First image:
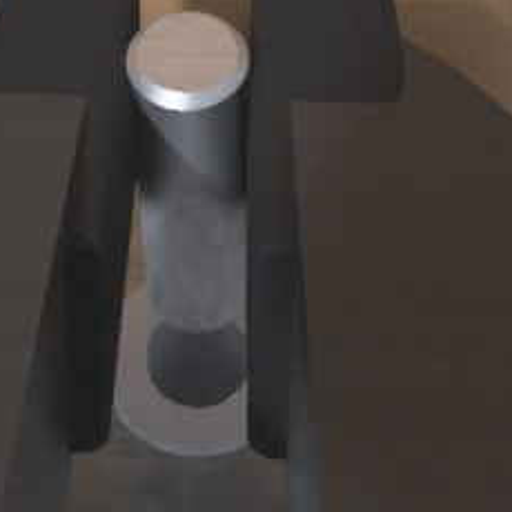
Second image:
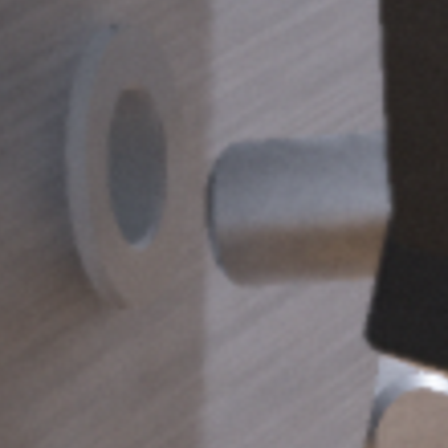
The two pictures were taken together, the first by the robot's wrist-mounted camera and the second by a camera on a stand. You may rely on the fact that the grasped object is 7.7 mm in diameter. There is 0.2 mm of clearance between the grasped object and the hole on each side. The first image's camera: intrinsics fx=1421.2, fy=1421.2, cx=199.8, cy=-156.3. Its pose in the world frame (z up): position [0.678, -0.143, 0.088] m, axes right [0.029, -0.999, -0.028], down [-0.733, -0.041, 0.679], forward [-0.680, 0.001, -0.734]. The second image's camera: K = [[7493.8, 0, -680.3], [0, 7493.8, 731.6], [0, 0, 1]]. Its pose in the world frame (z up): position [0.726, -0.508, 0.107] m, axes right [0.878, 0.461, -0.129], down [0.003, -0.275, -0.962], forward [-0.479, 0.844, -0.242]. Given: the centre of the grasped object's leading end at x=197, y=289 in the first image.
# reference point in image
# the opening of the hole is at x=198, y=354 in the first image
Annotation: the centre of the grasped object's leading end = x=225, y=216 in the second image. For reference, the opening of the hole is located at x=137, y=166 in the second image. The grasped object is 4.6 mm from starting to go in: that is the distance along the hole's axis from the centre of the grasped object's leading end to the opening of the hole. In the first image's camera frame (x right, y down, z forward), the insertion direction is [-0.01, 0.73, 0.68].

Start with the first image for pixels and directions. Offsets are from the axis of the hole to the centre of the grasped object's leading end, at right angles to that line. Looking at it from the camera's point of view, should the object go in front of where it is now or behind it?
front

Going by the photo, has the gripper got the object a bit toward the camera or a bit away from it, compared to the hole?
A bit away from the camera, 2.9 mm.

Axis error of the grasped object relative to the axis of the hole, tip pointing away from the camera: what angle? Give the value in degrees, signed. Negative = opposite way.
+2

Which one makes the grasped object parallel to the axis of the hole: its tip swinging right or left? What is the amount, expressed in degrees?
2° left

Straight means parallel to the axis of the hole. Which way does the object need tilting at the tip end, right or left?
Left

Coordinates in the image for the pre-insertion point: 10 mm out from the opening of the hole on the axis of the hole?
x=198, y=287

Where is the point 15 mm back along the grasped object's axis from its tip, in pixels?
x=193, y=183

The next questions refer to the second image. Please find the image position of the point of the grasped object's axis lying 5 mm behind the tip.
x=315, y=209

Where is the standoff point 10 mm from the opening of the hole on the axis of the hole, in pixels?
x=316, y=158

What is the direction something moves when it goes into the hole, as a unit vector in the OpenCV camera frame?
[-0.89, 0.00, 0.46]

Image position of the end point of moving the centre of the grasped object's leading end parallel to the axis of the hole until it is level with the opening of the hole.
x=144, y=219

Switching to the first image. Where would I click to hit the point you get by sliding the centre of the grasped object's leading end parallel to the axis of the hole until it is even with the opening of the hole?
x=197, y=319

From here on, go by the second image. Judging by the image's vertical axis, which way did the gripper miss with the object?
Down
